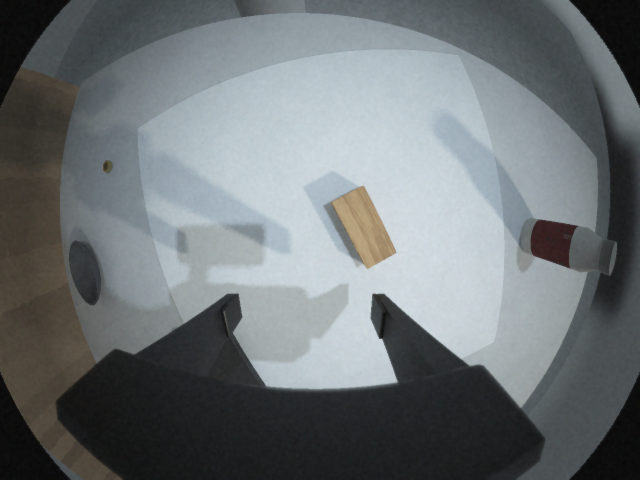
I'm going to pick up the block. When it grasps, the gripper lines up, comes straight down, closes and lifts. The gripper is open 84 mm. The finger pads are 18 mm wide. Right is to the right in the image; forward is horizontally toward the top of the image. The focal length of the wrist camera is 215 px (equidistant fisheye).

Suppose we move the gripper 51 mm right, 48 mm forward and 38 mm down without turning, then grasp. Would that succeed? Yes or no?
Yes
